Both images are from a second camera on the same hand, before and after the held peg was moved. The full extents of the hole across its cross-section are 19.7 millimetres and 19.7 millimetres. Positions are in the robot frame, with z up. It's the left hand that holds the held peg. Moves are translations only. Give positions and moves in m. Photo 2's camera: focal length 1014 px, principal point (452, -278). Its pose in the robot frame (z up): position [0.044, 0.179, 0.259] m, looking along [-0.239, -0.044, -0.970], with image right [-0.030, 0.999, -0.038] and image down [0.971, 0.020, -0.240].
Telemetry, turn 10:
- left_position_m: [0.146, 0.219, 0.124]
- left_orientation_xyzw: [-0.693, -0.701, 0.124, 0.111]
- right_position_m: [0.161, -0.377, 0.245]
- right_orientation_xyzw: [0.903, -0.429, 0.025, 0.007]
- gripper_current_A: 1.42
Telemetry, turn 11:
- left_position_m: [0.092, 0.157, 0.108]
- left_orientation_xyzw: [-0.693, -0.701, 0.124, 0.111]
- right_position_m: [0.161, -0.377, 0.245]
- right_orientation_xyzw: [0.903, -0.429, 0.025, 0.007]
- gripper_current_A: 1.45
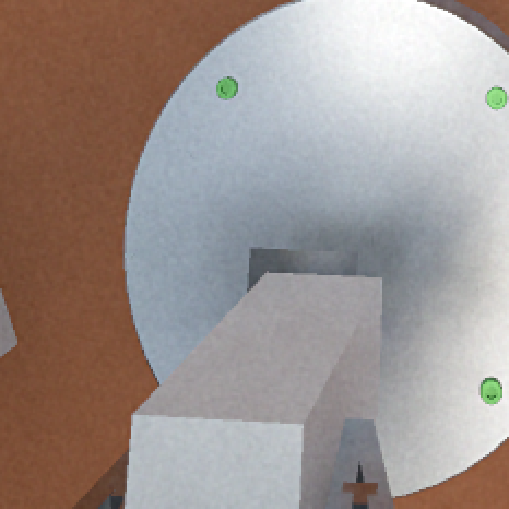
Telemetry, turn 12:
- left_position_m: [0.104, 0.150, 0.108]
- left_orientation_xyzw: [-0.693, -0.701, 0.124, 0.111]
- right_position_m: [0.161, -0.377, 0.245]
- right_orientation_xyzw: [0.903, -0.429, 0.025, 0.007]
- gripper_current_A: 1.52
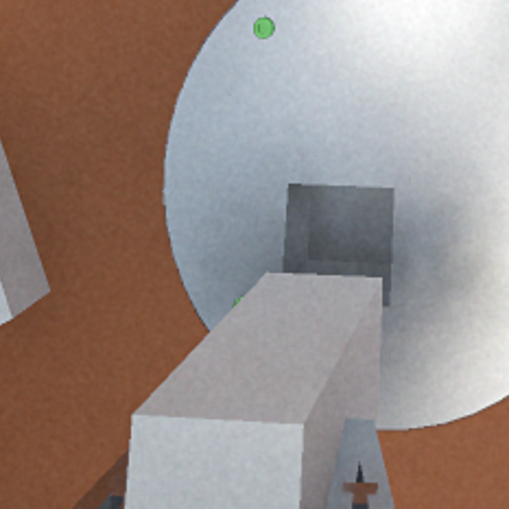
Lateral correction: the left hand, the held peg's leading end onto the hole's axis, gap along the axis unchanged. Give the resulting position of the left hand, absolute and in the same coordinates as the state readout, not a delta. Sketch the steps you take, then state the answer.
Now at [0.104, 0.150, 0.108]
Move by [-0.010, -0.001, 0.000]
x: 0.104 - 0.010 = 0.094
y: 0.150 - 0.001 = 0.149
z: 0.108 + 0.000 = 0.108
=> [0.094, 0.149, 0.108]
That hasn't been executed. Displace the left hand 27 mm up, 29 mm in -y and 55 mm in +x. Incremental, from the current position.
[0.055, -0.029, 0.027]
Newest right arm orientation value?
[0.903, -0.429, 0.025, 0.007]
